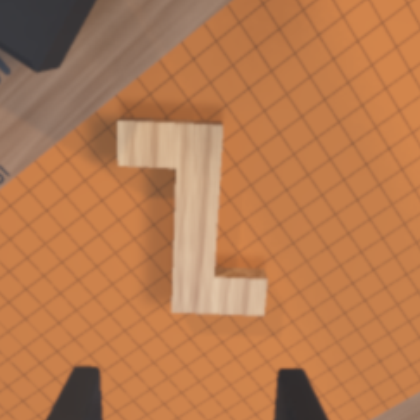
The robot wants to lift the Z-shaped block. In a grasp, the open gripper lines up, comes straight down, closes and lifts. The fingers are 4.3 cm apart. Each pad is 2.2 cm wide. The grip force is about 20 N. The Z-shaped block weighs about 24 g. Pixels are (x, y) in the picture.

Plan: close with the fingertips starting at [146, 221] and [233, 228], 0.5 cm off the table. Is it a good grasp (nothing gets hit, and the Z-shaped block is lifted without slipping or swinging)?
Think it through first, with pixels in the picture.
Way in: clear.
The fingers overlap it by 0.8 cm from their tips.
Width at the pads: 1.9 cm
Once gripped, the pads press on it head-on.
Weight: about 24 g
Center of mass: [195, 220], 0.3 cm horizontally from the middle of where it's gripped
The pads can hold that.
Answer: Yes.
